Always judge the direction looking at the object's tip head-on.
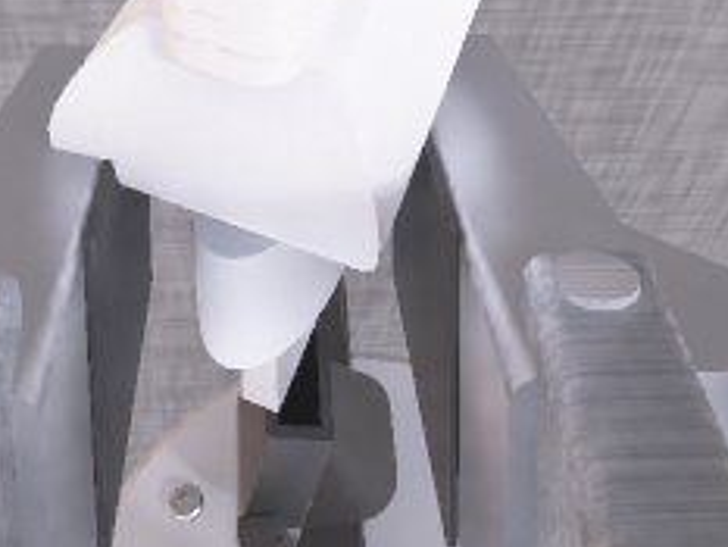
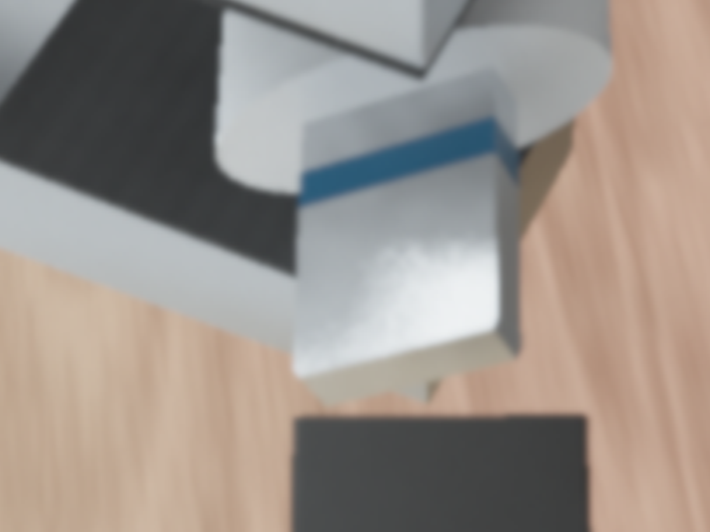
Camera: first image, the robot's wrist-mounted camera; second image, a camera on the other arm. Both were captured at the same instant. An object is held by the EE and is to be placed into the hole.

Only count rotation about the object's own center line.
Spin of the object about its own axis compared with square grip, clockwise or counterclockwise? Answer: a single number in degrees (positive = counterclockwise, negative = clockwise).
+24
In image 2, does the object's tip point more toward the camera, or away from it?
Toward
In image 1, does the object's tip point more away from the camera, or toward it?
Away
